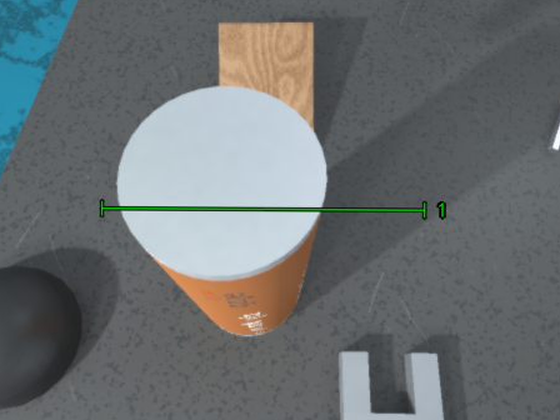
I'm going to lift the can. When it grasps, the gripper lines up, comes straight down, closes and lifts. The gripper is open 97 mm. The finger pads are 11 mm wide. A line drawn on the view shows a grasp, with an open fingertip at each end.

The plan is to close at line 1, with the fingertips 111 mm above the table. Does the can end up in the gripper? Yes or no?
Yes
